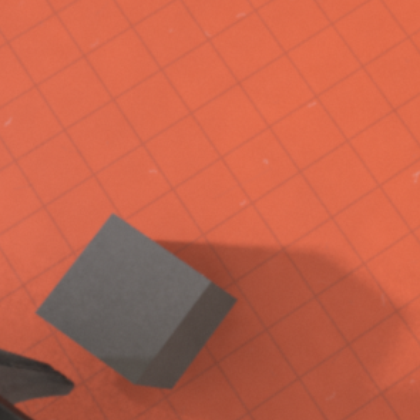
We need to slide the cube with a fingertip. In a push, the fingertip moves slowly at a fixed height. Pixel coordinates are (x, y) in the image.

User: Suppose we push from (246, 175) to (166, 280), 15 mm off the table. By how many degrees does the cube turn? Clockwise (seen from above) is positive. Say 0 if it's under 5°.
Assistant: 0
